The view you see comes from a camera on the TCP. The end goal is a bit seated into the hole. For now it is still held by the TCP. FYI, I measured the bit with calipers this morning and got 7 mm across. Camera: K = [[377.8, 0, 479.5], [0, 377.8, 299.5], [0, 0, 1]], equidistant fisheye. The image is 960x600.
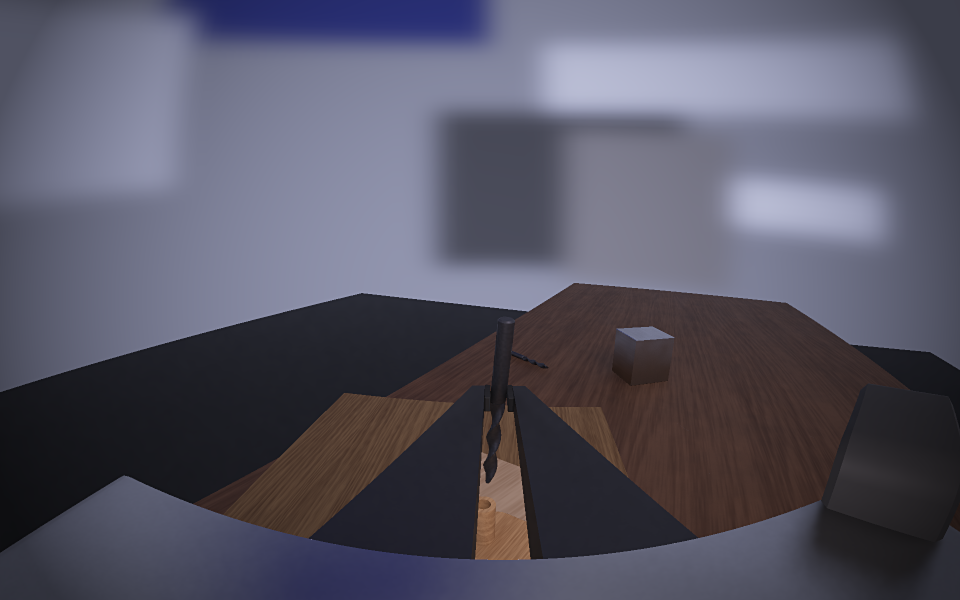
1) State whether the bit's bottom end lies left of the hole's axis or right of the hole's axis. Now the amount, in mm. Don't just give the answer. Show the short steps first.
Bottom at (488, 479), hole at (483, 504)
Gap along the axis ≈ 17.6 mm
Pushed straight in, it lands at (488, 504)
Its miss has a component of 4.8 px right
Scale that way ≈ 1.92 px/mm
Offset = 4.8 / 1.92 = 2.5 mm
=> 2.5 mm right
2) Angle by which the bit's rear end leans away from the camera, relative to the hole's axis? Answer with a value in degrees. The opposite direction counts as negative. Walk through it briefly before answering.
If it were straight, the bit would be seen about 51° from end-on
It's seen about 47° from end-on
Its rear end leans 51 - 47 = 4° towards the camera, so its bottom points away from the camera
=> -4
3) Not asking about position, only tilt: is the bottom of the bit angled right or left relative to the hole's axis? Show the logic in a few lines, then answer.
Bottom at (488, 479)
50 mm back along its center line: (498, 395)
If it were straight, that would be at (490, 390)
The difference has a component of 8.3 px right
At about 2.29 px/mm, that's 8.3 / 2.29 = 3.6 mm
Its rear end leans asin(3.6 / 50) = 4° that way, so its bottom points left
=> Left
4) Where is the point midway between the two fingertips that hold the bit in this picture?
(498, 391)
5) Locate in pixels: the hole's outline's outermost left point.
(475, 504)
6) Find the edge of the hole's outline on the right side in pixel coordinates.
(490, 504)
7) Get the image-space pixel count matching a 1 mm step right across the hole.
1.9
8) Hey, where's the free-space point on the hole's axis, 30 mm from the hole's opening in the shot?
(483, 459)
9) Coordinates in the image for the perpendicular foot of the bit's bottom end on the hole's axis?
(483, 479)
